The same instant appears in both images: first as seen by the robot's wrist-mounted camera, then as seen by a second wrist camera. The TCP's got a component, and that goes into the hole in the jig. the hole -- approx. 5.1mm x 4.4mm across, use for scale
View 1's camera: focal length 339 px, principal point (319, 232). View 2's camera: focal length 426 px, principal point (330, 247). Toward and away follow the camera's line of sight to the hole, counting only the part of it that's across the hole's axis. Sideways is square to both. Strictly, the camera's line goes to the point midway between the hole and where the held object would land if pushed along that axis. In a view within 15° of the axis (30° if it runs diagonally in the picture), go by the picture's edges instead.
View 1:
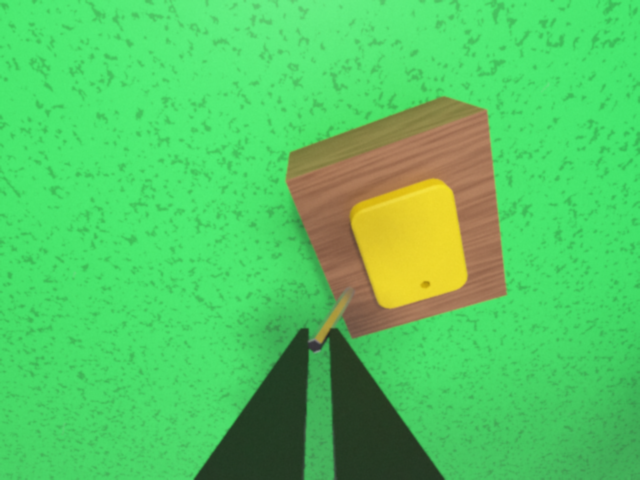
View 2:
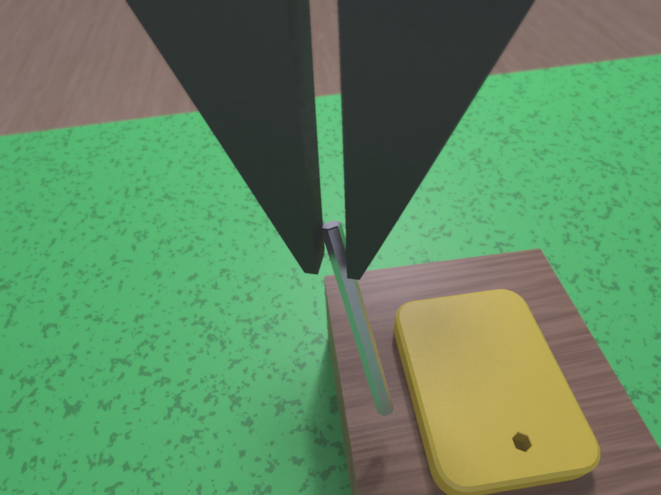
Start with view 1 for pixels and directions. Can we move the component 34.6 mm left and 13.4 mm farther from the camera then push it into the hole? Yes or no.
No. That move goes the wrong way. Swing the component's back end 10 degrees right and 25 degrees farther from the camera, pivoting on its tip. Turn it 20 degrees counterclockwise, as seen from its back end. Move the component 34.6 mm right and 13.4 mm farther from the camera. Then slide it straight in.
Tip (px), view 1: (350, 291)
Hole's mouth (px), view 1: (425, 285)
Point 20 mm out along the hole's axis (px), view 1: (440, 313)
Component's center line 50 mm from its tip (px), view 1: (321, 335)
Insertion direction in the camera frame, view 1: [-0.04, -0.47, 0.88]
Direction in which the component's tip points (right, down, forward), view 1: [0.28, -0.13, 0.95]
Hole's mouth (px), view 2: (522, 442)
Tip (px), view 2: (385, 410)
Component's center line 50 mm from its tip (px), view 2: (339, 255)
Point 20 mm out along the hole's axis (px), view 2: (549, 417)
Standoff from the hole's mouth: 3.6 mm
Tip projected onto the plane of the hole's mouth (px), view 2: (384, 414)
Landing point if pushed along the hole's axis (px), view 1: (349, 286)
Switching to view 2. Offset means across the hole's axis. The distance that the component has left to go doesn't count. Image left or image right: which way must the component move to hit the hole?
Image right
